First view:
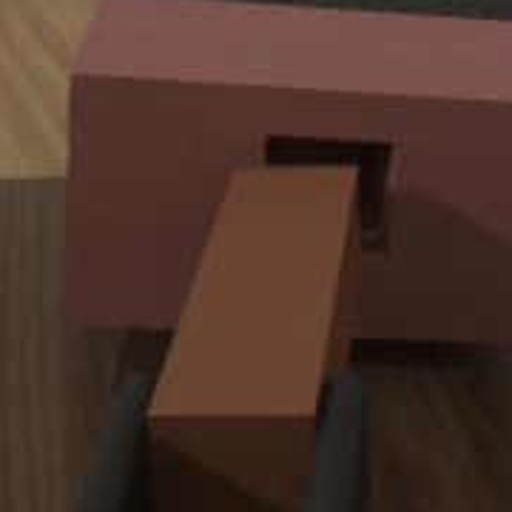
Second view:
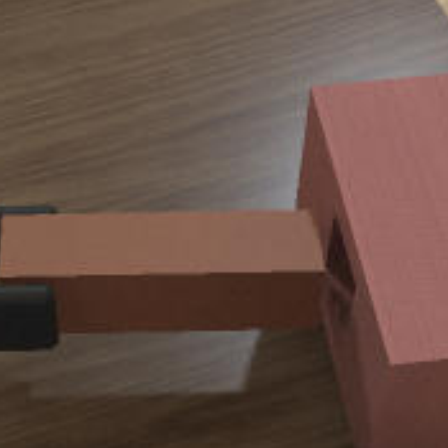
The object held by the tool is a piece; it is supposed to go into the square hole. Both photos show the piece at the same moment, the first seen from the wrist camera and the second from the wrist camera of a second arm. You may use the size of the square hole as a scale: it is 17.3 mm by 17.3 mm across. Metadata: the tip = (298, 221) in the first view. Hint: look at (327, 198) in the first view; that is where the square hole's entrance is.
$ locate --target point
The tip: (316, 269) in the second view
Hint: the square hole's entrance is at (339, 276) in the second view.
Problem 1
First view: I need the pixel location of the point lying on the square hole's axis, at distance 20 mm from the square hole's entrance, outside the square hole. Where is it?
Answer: (328, 267)

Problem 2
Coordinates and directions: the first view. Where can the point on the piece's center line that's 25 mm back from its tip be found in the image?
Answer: (277, 311)

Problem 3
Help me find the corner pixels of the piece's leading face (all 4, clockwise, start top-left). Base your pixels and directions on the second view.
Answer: (315, 209), (325, 270), (317, 328), (307, 267)

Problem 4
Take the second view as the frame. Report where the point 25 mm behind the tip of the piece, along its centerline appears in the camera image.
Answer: (187, 271)

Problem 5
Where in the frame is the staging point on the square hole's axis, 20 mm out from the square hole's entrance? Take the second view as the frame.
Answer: (236, 286)

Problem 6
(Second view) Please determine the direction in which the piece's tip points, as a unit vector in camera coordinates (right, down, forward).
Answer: [1.00, -0.02, 0.02]

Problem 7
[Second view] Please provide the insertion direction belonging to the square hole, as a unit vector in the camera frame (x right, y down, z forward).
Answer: [0.99, -0.10, 0.07]

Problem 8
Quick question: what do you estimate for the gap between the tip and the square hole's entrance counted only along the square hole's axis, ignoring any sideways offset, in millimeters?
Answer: 4

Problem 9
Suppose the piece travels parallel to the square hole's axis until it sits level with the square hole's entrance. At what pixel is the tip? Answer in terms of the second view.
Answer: (334, 267)

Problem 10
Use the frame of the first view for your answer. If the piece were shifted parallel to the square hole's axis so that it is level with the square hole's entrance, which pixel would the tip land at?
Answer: (299, 209)

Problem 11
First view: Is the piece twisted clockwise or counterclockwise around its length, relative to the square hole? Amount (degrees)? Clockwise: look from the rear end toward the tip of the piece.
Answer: 6 degrees counterclockwise

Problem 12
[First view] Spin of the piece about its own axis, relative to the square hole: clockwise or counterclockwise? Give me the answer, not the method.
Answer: Counterclockwise

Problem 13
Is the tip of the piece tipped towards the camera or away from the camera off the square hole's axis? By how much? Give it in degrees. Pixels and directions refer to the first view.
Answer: 1 degree away

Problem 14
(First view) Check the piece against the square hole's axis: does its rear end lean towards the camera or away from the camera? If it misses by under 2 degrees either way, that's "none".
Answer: none

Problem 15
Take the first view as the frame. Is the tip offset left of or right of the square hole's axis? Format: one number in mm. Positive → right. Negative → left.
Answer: -4

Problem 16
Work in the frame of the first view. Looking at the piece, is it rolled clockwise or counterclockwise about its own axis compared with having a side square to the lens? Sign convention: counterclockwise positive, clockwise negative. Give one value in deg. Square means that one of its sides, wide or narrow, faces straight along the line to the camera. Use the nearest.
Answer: 14

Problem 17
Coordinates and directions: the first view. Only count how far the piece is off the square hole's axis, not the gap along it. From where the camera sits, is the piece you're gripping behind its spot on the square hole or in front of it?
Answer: Behind

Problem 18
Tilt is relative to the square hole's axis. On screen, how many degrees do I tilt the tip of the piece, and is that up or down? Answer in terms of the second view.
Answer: 5°, up

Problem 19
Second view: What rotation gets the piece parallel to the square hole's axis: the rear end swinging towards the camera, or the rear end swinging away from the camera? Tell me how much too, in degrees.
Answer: 3 degrees towards

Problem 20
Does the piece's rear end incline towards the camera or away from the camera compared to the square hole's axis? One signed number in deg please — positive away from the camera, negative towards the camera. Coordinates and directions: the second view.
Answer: 3
